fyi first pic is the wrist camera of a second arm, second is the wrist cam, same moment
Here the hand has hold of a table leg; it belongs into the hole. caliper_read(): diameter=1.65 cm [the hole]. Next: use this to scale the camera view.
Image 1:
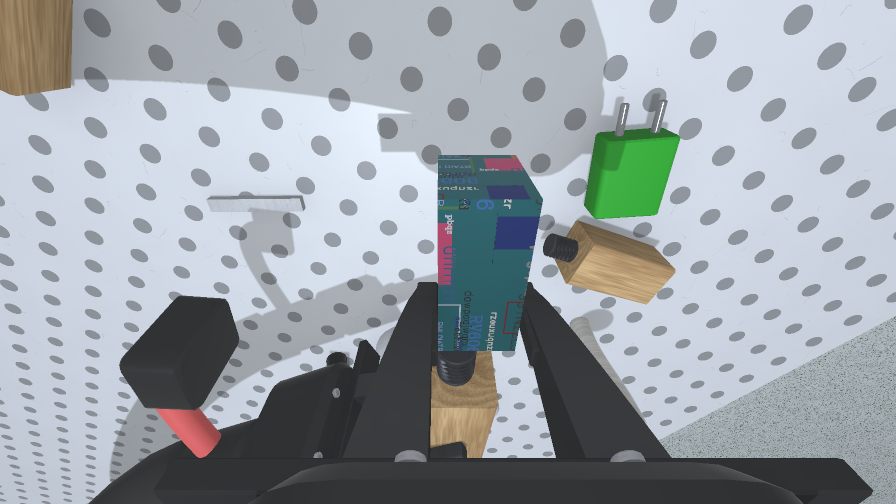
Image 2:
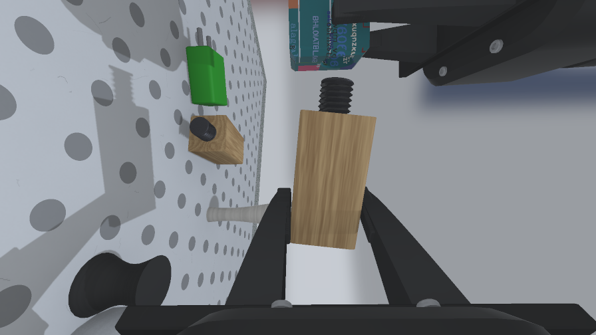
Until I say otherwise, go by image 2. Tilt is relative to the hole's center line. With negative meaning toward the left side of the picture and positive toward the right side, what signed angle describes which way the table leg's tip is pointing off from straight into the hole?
+7°
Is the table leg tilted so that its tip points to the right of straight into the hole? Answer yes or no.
yes
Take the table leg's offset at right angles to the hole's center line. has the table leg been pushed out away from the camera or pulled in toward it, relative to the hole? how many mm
pulled in toward the camera, 4.8 mm
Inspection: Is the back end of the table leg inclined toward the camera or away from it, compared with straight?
The back end is inclined 2° toward the camera.
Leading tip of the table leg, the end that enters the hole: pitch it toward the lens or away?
Toward the lens
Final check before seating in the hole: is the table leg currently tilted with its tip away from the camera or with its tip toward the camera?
It is tilted with its tip 2° away from the camera.
